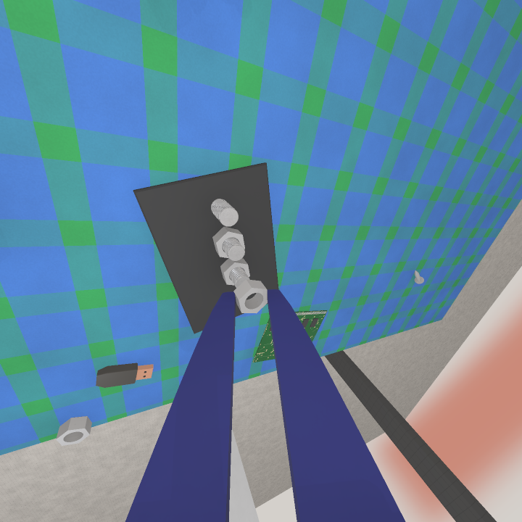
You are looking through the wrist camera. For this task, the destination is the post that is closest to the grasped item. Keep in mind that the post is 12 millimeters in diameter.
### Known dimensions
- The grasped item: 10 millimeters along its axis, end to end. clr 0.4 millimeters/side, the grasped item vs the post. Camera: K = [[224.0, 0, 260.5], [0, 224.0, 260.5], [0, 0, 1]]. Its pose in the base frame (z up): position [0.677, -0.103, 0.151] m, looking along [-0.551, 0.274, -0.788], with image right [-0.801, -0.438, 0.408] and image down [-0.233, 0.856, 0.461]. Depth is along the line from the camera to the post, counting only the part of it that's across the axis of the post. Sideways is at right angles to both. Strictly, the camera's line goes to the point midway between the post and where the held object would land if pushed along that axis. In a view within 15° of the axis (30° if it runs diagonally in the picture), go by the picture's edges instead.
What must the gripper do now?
It's lined up and straight, so push it straight on.

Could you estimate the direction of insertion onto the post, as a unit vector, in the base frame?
[0.00, 0.00, -1.00]

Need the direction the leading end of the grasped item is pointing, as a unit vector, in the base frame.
[0.00, 0.00, -1.00]
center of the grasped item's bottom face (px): (248, 292)
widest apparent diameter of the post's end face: 16 px
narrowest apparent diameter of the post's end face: 12 px
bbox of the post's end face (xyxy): [235, 276, 250, 290]
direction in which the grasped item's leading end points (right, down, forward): [-0.41, -0.46, 0.79]
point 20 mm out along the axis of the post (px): (253, 300)
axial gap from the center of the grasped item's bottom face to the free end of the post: 11.2 mm
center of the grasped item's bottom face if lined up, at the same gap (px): (248, 292)
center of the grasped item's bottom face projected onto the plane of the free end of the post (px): (242, 283)
